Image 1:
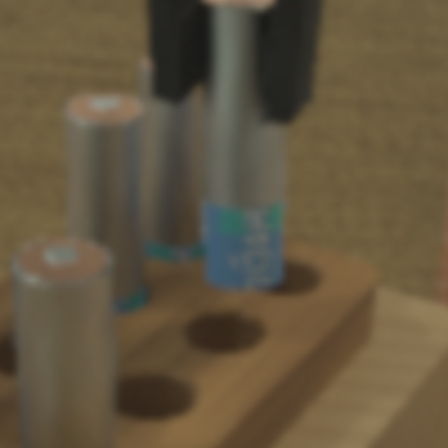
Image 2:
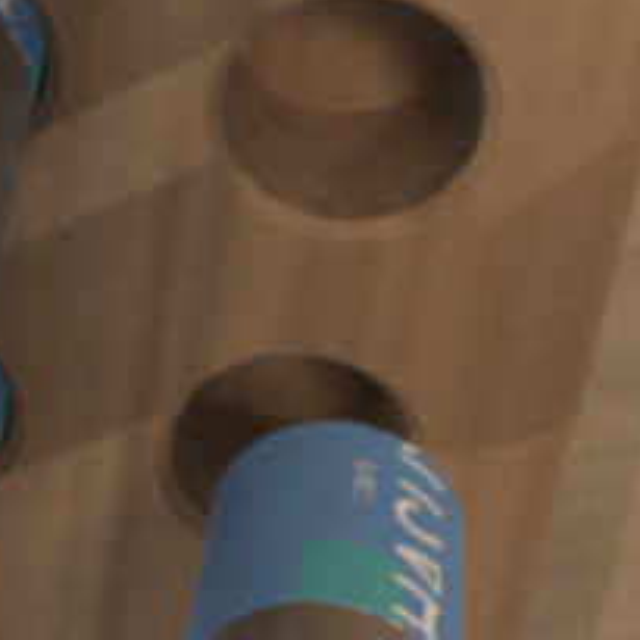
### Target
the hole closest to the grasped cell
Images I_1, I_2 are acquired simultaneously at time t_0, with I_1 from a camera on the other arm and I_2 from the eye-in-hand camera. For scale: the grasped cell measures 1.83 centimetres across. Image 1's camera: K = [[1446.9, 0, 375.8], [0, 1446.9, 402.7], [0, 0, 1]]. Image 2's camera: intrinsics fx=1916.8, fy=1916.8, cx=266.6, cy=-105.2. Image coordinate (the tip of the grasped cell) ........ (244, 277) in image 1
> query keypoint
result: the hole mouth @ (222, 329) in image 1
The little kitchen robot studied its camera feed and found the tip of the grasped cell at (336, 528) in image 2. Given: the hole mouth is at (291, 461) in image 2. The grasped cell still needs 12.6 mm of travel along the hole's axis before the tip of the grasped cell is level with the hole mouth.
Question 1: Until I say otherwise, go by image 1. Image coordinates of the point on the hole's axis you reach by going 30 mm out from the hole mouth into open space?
(226, 217)
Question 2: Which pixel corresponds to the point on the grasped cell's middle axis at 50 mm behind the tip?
(242, 65)
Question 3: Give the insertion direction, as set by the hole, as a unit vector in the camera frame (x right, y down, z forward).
[-0.09, 0.83, 0.56]
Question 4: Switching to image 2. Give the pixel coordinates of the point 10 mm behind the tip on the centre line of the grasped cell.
(327, 619)
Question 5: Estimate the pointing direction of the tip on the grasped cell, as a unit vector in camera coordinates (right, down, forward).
[0.09, -0.30, 0.95]
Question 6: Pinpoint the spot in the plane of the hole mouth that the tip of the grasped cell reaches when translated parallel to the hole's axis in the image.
(331, 412)
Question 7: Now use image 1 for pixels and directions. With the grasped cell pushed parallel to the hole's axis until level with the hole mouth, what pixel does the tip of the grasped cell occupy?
(242, 322)
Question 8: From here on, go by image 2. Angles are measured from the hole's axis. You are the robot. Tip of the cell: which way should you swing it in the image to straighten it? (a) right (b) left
b
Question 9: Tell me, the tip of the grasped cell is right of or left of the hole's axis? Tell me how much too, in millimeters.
right, 3.3 mm
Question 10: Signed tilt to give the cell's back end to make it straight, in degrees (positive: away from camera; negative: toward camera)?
+7°
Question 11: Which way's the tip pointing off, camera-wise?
Away from the camera.
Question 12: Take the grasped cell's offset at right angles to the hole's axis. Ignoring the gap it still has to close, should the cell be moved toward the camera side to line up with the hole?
No
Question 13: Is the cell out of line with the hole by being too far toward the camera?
Yes
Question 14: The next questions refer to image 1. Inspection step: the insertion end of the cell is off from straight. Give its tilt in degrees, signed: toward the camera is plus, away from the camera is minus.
9°
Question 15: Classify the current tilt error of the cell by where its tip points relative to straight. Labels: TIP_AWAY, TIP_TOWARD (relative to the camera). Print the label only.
TIP_TOWARD
